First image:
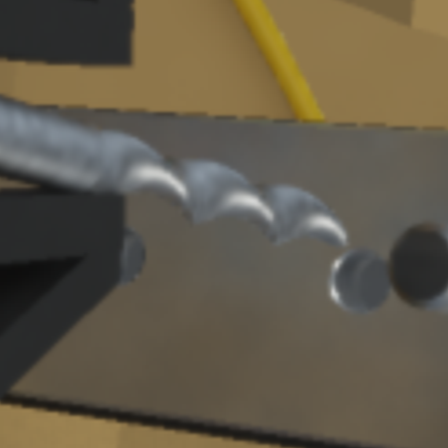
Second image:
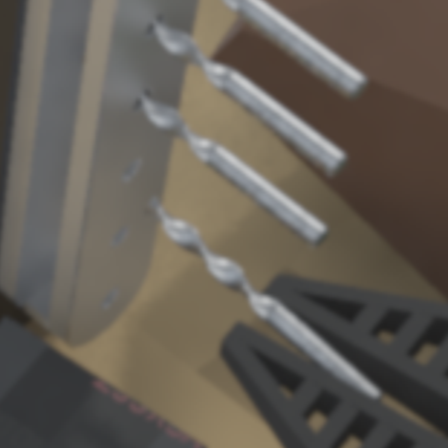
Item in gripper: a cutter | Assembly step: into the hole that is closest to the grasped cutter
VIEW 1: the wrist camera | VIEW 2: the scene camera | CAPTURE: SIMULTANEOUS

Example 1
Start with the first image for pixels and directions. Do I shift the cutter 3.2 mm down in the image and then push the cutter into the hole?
No. Swing the cutter's back end 3° closer to the camera, pivoting on its leading end. Then make that move, and push it straight in.
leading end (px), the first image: (326, 227)
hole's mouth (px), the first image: (360, 281)
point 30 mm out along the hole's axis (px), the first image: (145, 244)
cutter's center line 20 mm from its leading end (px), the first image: (168, 183)
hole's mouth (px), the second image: (131, 170)
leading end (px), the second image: (149, 204)
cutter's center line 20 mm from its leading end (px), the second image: (234, 279)
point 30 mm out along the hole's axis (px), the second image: (262, 274)
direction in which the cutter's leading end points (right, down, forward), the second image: [-0.67, -0.64, 0.38]
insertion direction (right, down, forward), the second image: [-0.69, -0.60, 0.41]
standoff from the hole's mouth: 7.2 mm
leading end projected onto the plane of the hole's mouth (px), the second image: (118, 180)
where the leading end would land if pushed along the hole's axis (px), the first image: (368, 237)
